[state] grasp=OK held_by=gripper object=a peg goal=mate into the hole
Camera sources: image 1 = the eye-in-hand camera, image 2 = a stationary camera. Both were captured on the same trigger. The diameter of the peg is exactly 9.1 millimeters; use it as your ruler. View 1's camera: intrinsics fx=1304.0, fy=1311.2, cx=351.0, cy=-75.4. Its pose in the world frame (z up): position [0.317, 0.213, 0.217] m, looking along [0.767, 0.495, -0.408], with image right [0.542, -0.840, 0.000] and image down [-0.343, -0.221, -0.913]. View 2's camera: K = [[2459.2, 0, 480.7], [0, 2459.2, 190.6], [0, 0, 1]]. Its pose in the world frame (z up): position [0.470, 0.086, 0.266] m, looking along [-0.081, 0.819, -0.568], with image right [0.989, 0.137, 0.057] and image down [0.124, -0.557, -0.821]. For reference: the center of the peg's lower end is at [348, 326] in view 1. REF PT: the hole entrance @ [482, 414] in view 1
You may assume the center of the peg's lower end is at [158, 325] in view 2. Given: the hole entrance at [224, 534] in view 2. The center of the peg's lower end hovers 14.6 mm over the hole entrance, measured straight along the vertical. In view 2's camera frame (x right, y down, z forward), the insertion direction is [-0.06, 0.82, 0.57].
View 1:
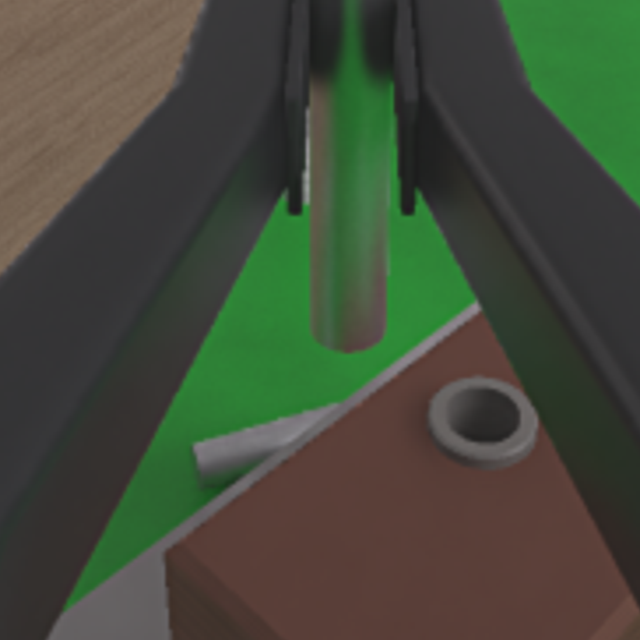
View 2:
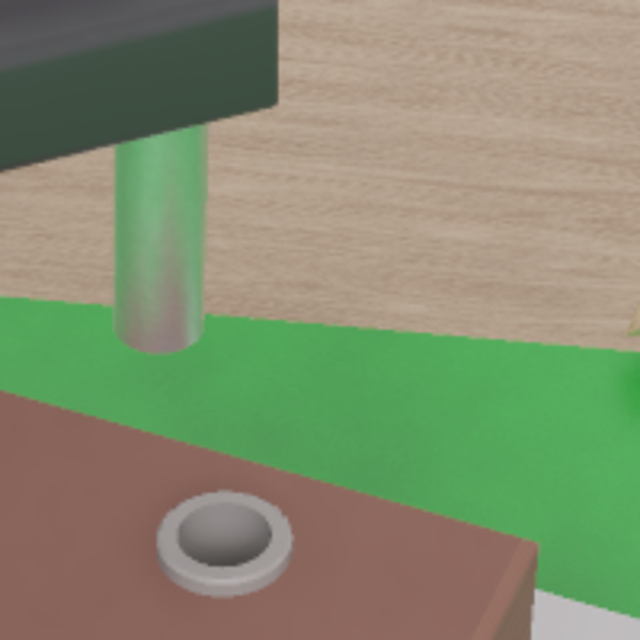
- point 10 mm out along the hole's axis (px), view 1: [486, 351]
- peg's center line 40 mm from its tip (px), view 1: [351, 25]
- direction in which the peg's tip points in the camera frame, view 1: [-0.01, 0.92, 0.38]
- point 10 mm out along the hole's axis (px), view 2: [224, 458]
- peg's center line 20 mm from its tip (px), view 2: [161, 163]
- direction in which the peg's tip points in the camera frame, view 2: [-0.08, 0.82, 0.57]
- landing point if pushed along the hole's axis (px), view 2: [161, 435]
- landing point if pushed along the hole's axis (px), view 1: [348, 420]

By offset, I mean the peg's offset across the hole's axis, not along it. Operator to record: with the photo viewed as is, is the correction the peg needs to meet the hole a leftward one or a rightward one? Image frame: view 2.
Rightward

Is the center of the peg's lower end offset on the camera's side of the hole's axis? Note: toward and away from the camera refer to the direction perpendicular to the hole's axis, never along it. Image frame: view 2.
no

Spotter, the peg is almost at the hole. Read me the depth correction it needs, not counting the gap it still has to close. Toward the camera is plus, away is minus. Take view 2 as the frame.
+15.5 mm
